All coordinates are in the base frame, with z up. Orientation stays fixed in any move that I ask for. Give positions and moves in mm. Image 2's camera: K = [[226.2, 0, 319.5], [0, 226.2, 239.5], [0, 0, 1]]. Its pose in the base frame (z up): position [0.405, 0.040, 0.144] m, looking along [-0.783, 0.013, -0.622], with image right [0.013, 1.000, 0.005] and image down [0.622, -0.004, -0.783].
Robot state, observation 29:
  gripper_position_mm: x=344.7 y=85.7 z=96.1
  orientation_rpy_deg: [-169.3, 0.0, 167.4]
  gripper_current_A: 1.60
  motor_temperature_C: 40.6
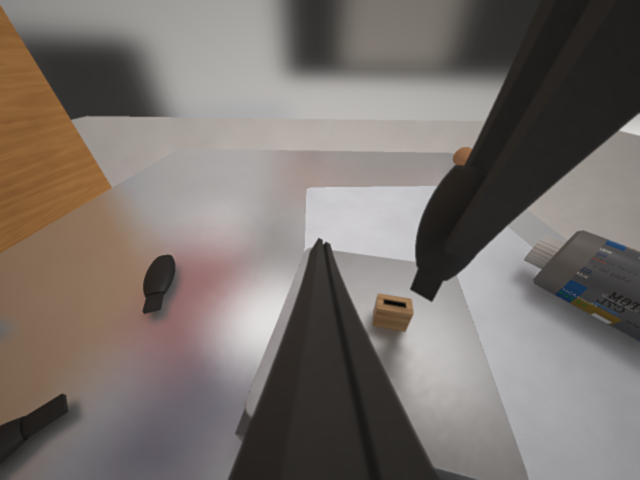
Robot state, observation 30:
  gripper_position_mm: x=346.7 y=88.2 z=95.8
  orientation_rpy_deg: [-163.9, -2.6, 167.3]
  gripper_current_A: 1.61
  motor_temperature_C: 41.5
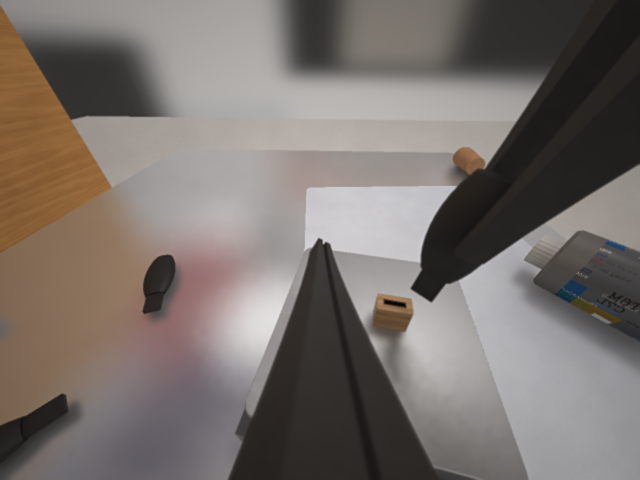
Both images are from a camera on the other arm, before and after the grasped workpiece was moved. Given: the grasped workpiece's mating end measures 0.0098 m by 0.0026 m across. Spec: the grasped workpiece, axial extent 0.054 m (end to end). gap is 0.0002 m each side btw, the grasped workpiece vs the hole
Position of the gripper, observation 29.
x=344.7 y=85.7 z=96.1
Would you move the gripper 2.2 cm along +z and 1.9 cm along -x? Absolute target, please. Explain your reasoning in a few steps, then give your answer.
Now at x=346.7 y=88.2 z=95.8
Move by x=-19.0 y=0.0 z=22.0
x: 346.7 - 19.0 = 327.7
y: 88.2 + 0.0 = 88.2
z: 95.8 + 22.0 = 117.8
So: x=327.7 y=88.2 z=117.8
